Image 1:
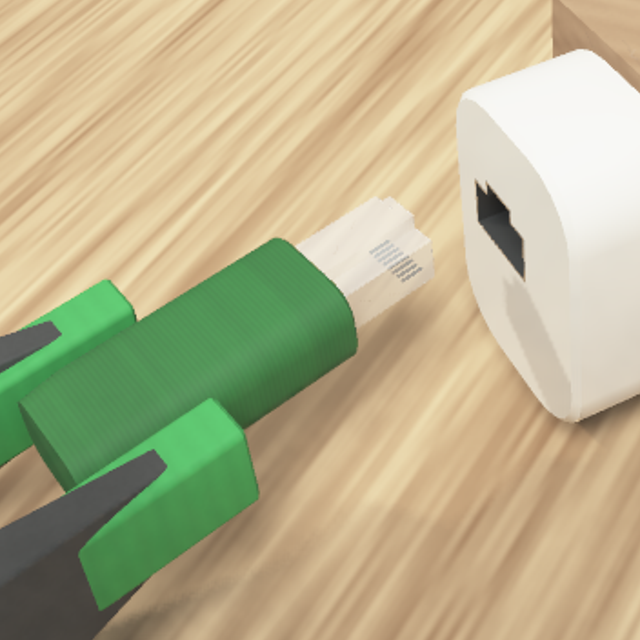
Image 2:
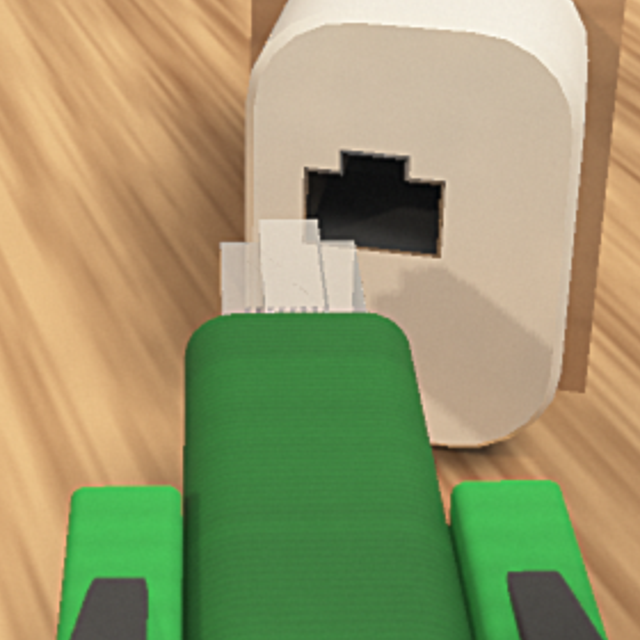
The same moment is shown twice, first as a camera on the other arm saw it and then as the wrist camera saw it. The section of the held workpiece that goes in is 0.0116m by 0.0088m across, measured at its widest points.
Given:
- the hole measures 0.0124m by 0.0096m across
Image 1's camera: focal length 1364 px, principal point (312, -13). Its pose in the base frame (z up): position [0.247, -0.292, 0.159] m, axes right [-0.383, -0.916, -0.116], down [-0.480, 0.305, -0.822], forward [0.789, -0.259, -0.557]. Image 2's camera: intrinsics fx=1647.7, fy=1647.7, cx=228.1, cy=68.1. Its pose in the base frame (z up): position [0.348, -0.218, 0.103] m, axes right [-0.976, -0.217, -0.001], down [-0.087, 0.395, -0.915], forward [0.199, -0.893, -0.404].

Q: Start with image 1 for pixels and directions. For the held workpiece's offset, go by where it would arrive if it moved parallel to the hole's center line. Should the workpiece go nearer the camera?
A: Yes
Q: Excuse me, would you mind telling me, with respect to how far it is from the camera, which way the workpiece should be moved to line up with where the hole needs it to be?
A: Nearer the camera
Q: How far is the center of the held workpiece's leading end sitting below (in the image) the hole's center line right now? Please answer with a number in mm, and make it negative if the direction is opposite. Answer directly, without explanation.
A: -4
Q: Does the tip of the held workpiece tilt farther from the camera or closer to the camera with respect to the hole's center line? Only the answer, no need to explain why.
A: Farther
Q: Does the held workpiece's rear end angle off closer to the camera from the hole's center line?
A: Yes
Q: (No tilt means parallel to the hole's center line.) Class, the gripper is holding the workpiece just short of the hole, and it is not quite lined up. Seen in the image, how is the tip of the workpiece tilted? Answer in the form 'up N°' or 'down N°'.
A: up 10°
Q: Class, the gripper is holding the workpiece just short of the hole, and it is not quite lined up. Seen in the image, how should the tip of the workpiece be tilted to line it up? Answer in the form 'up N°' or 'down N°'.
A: down 10°
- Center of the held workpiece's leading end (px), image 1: (406, 234)
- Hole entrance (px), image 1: (499, 229)
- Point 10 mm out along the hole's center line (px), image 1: (432, 256)
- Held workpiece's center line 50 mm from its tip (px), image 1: (81, 445)
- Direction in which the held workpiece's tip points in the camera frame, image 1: [0.80, -0.42, 0.43]
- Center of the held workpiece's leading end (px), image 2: (287, 272)
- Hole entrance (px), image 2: (372, 212)
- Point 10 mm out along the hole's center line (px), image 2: (356, 266)
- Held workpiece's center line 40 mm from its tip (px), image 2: (318, 593)
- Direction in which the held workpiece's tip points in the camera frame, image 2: [-0.02, -0.42, 0.91]
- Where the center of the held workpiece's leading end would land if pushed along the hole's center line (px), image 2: (308, 213)
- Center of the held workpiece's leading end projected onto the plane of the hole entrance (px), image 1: (478, 206)
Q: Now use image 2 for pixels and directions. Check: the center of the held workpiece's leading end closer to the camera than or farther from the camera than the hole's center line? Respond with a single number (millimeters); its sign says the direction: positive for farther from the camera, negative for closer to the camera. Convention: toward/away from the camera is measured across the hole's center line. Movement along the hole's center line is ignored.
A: +2
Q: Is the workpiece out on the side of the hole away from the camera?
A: Yes
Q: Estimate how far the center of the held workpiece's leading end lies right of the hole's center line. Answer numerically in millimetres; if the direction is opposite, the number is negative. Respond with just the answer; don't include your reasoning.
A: -6
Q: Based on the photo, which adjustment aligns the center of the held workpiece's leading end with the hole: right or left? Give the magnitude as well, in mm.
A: Right, 6 mm
